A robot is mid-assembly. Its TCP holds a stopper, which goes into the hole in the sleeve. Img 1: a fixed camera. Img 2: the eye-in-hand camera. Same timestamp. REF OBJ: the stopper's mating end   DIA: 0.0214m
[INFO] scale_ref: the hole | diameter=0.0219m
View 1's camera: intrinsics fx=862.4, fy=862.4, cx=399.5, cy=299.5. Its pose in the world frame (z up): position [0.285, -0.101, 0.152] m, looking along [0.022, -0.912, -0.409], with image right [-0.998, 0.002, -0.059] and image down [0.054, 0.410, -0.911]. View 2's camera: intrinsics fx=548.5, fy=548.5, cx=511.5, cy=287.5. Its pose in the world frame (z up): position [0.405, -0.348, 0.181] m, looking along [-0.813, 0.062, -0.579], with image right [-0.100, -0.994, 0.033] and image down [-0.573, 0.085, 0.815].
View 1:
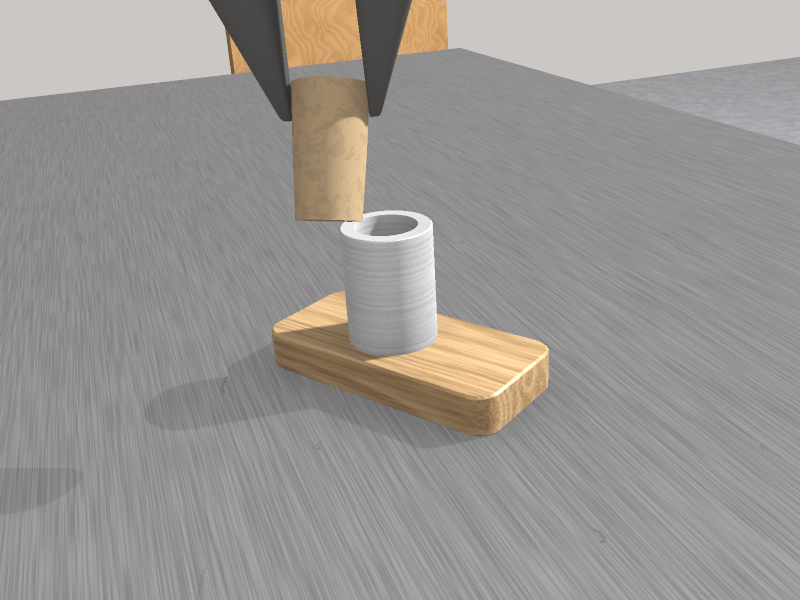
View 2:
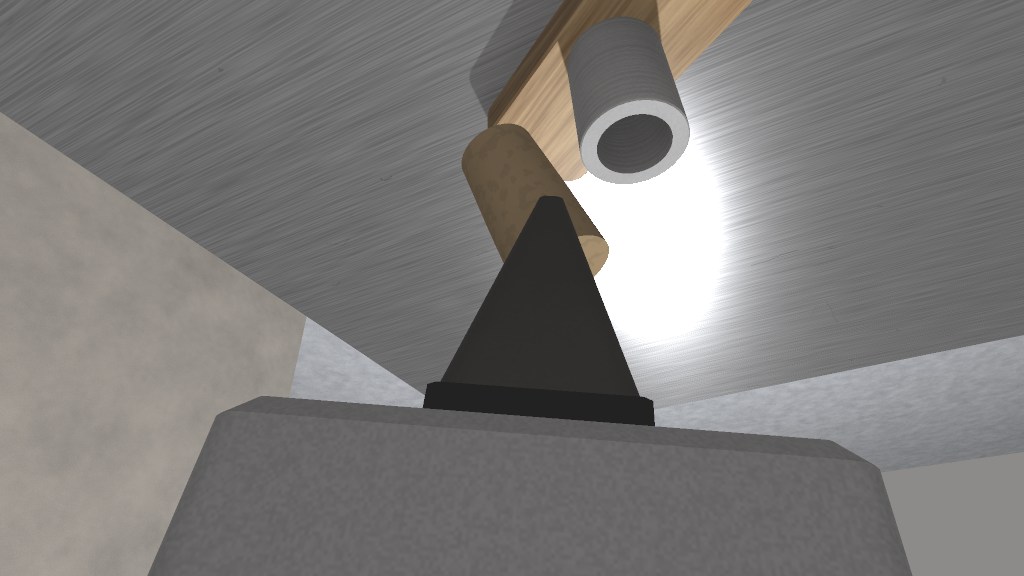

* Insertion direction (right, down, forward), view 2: [-0.03, -0.81, 0.58]
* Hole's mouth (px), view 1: (385, 224)
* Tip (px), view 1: (328, 220)
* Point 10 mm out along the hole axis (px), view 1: (383, 196)
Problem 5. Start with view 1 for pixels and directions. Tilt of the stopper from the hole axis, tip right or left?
Left
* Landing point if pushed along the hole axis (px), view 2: (496, 116)
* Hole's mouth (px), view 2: (634, 145)
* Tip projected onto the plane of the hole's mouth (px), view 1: (333, 270)
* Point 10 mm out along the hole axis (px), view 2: (640, 169)
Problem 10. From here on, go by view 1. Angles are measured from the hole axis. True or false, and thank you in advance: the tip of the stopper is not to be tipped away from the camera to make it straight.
False
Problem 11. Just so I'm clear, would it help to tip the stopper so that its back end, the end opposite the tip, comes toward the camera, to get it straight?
Yes
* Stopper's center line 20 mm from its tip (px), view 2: (528, 210)
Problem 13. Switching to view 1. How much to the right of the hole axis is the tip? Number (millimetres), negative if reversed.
-18
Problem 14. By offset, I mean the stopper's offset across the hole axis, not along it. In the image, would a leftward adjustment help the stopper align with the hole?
No
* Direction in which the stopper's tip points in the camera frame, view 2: [-0.39, -0.77, 0.50]
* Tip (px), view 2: (497, 155)
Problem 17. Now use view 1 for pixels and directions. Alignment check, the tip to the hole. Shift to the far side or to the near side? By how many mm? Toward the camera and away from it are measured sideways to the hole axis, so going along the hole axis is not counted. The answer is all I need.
Far side, 38 mm
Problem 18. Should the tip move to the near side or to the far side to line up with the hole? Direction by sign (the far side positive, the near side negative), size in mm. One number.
38
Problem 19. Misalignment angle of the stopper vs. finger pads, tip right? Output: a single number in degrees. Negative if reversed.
-3
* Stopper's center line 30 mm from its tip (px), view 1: (330, 116)
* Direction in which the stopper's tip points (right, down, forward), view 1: [-0.02, 1.00, 0.07]
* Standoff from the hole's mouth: 16 mm
